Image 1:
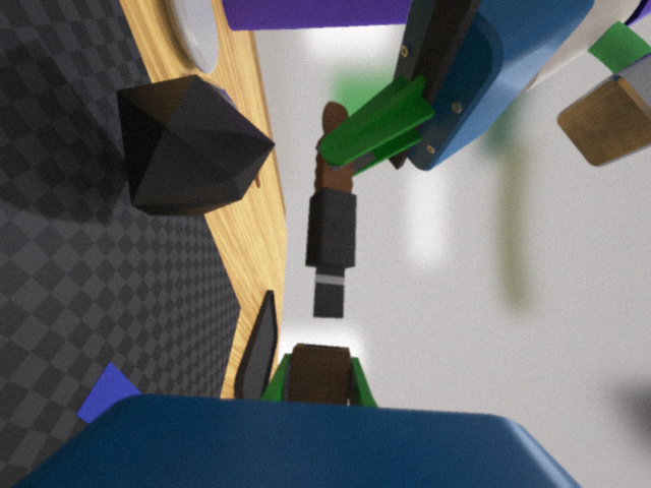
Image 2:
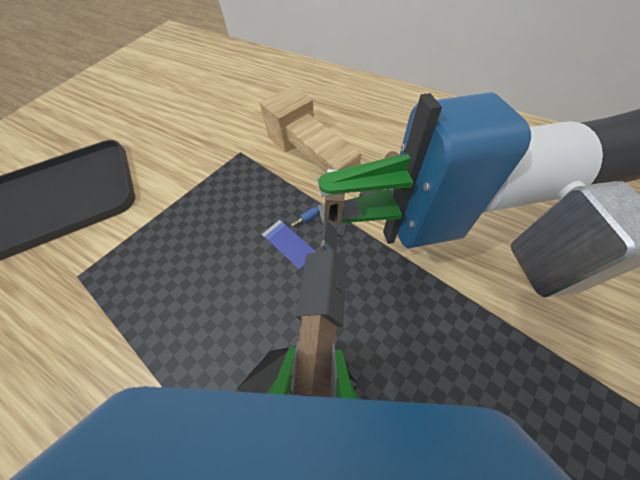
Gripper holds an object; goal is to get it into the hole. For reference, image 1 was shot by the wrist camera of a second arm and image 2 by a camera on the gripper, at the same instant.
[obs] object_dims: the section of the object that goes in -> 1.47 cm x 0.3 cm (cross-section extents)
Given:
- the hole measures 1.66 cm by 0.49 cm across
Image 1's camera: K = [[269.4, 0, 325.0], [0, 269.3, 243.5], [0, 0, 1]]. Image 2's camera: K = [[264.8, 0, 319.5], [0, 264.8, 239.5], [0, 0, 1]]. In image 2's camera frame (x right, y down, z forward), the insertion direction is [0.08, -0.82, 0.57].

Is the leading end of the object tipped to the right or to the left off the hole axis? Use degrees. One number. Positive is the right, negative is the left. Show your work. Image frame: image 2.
Leading end at x=330, y=226
50 mm back along its center line: x=321, y=310
If it were straight, that would be at x=324, y=309
The difference has a component of 3.5 px to the left
At about 2.11 px/mm, that's 3.5 / 2.11 = 1.7 mm
Its tail end leans asin(1.7 / 50) = 2° that way, so its leading end points to the right
So: 2
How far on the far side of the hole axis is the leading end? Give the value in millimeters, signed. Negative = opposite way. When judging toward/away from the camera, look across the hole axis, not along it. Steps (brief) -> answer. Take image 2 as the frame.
Image 2: leading end at x=330, y=226, hole at x=333, y=213
Image 1: leading end at x=327, y=318, hole at x=322, y=346
Let g be the gap along the axis, d the offset away from image 2's camera, and s the offset to the right in image 2
s ≈ -1.3 mm
In image 2 it looks 7.8 mm out along the axis: 0.75 g + 0.66 d = 7.8
In image 1 it looks 1.2 mm across the axis (right is positive): -1.0 d - 0.03 s = 1.2
Solving: g = 11.4 mm, d = -1.2 mm
So: -1.2
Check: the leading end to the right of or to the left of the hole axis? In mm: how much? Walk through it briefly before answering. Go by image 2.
Leading end at x=330, y=226, hole at x=333, y=213
Gap along the axis ≈ 11.4 mm
Pushed straight in, it lands at x=331, y=211
Its miss has a component of 2.1 px to the left
Scale that way ≈ 1.65 px/mm
Offset = 2.1 / 1.65 = 1.3 mm
So: 1.3 mm left
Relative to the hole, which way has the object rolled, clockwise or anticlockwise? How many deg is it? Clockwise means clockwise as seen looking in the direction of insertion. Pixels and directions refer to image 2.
31 degrees anticlockwise
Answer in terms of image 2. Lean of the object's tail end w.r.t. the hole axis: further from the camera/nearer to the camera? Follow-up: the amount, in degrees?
1 degree further
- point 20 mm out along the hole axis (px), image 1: x=325, y=297
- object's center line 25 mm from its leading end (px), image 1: x=329, y=260
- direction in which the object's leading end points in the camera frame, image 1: [-0.05, 0.97, -0.24]
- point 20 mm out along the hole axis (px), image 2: x=331, y=239
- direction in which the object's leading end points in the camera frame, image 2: [0.11, -0.83, 0.55]
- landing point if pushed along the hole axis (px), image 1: x=325, y=346
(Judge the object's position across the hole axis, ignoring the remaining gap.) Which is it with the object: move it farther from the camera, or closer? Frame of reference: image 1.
Move it closer to the camera, 1.3 mm.
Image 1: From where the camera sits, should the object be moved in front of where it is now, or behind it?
in front
